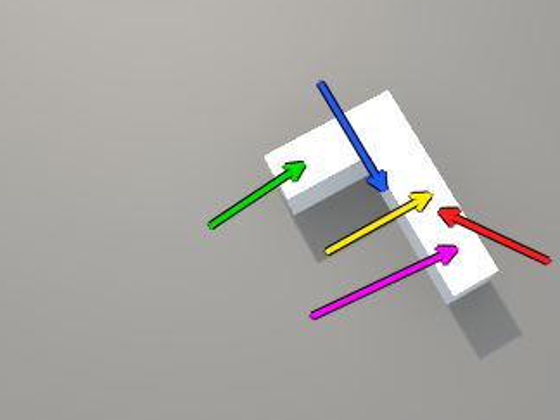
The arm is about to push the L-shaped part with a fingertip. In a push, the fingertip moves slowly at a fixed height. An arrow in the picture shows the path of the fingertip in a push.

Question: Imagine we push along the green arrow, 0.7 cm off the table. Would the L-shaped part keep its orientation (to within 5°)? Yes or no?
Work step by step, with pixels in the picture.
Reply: The push goes from [211, 225] to [301, 165].
In the picture, it goes mostly right.
The center of mass is at [387, 188].
The push's line passes above the center of mass.
Pushing right, above the center of mass, turns it clockwise.
Answer: No
